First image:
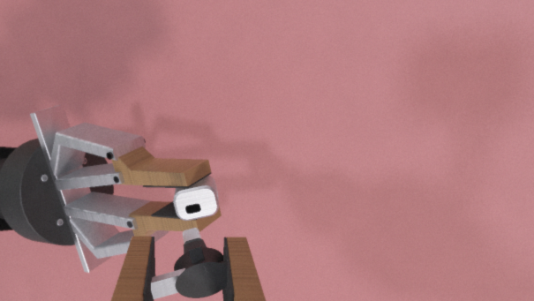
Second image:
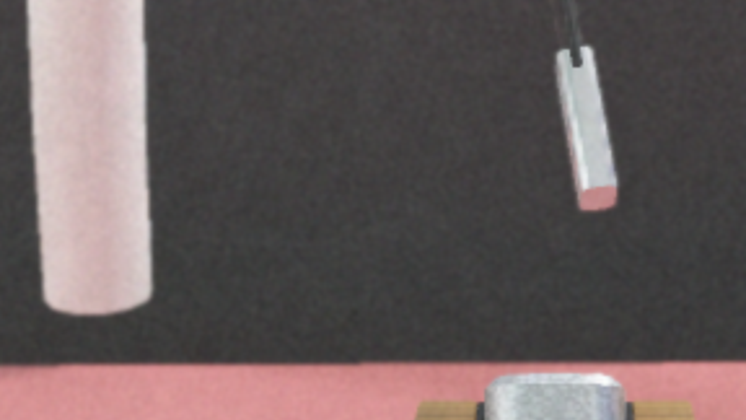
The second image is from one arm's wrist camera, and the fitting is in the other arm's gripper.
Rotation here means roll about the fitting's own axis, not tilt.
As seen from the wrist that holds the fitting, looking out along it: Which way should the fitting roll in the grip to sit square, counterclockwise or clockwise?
Clockwise
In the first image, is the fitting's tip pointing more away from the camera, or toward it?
Away
